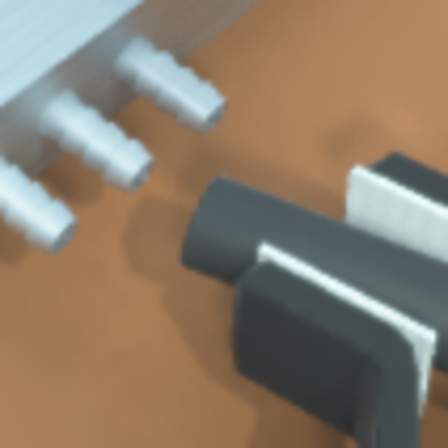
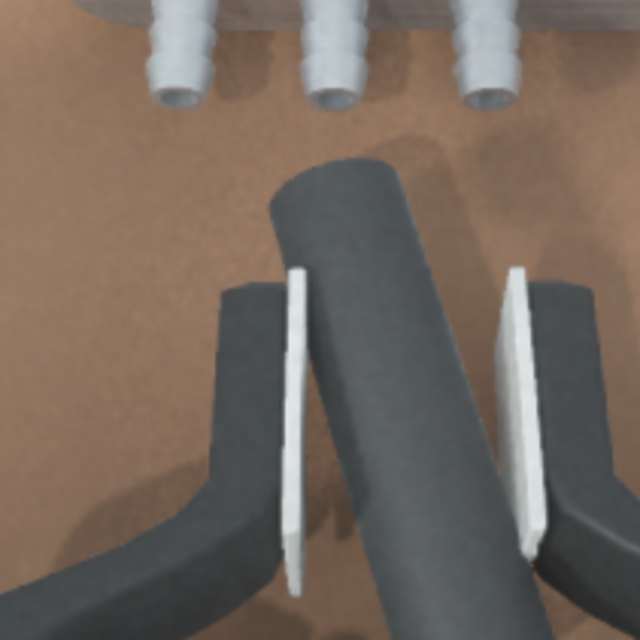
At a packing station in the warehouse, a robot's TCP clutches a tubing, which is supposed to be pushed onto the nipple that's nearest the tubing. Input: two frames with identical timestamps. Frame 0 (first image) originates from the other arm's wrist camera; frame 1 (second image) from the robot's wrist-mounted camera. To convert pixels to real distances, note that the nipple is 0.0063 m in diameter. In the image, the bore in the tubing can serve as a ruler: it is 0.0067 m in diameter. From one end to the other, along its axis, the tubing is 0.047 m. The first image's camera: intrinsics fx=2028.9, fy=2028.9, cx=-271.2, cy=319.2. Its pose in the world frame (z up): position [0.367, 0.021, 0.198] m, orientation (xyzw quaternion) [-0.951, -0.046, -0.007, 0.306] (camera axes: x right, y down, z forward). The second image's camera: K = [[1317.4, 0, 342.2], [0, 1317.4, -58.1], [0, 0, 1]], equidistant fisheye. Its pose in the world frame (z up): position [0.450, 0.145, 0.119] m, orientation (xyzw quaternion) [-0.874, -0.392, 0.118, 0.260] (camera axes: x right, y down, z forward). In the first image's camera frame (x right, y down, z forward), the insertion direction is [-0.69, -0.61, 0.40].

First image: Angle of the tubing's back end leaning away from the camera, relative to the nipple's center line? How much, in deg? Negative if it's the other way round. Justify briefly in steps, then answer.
If it were straight, the tubing would be seen about 75° from end-on
It's seen about 81° from end-on
Its back end leans 81 - 75 = 6° away from the camera, so its leading end points toward the camera
=> 6

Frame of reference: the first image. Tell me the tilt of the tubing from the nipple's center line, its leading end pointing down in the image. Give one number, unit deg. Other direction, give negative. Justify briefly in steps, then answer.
Leading end at x=199, y=220
20 mm back along its center line: x=363, y=285
If it were straight, that would be at x=337, y=324
The difference has a component of 47.6 px up in the image
At about 8.99 px/mm, that's 47.6 / 8.99 = 5.3 mm
Its back end leans asin(5.3 / 20) = 15° that way, so its leading end points down in the image
=> 15

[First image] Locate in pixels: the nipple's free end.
x=141, y=176

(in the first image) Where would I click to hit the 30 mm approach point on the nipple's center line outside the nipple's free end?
x=344, y=331

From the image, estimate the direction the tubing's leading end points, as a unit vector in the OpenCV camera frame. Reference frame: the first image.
[-0.85, -0.39, 0.35]

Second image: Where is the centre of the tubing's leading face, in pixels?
x=333, y=192

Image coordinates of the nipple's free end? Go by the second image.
x=333, y=100

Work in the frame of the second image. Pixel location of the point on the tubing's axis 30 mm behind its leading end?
x=435, y=521

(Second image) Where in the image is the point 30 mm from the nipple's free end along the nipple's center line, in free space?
x=331, y=433

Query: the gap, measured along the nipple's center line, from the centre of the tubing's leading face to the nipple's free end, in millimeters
8.9 mm

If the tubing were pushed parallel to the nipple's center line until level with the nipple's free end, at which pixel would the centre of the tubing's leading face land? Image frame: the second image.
x=333, y=99

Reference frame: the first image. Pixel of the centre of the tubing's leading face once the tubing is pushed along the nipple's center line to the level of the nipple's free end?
x=141, y=176

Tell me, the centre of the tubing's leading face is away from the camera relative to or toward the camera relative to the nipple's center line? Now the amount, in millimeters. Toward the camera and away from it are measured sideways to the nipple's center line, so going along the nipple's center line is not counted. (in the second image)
Toward, 0.1 mm
